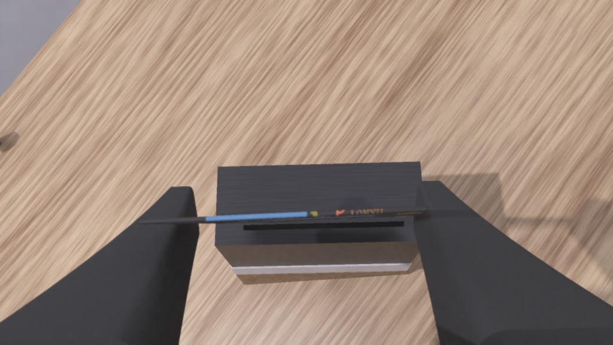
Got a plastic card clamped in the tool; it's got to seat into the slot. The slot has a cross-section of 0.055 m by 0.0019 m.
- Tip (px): (328, 218)
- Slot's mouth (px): (323, 225)
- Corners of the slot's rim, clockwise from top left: (244, 224), (402, 221), (403, 226), (244, 230)
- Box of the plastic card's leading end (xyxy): [252, 213, 406, 223]
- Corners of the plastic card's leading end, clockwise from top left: (252, 220), (406, 213), (406, 216), (252, 223)
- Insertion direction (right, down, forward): [0.03, 0.34, 0.94]
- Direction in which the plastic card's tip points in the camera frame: [0.14, 0.09, 0.99]
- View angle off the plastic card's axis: 6°
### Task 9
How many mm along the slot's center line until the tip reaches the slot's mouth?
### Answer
Unclear when looking along the axis: about 0 to 14 mm. A look from the side would settle it.
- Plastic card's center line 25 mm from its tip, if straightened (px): (328, 196)
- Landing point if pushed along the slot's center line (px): (327, 223)
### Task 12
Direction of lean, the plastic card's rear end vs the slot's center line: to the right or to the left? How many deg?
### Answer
7° left
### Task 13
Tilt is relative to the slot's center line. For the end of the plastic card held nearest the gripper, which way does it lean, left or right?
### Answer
left
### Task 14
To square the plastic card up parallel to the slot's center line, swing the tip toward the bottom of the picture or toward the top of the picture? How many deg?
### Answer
15° down
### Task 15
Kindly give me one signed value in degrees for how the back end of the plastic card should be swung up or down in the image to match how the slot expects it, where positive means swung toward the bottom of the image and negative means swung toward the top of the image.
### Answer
-15°
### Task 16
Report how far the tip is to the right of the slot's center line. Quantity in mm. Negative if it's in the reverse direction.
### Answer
1.6
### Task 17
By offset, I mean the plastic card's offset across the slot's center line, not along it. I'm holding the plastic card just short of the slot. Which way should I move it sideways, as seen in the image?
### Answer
Left.
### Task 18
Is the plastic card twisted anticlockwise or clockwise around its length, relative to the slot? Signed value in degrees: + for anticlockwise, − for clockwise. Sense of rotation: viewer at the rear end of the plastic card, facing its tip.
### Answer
0
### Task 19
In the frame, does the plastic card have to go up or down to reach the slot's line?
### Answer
It has to go down in the frame.
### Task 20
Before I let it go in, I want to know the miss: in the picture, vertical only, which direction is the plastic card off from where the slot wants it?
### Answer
Up
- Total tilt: 16°
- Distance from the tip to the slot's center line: 1.7 mm
